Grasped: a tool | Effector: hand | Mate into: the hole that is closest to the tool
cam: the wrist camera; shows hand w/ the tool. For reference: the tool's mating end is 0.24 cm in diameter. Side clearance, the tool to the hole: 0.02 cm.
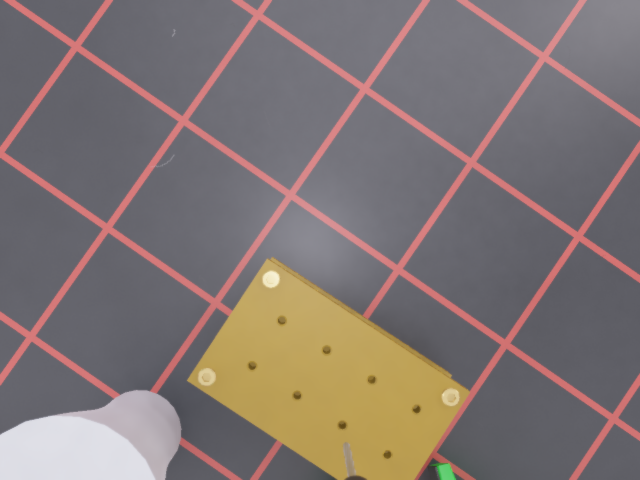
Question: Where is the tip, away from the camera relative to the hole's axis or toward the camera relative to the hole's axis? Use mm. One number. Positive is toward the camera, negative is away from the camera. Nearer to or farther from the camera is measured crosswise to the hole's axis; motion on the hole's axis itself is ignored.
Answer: 0.2
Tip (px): (345,442)
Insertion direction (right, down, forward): [-0.01, 0.02, 1.00]
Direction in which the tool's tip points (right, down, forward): [-0.02, 0.03, 1.00]
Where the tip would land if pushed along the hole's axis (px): (342,425)
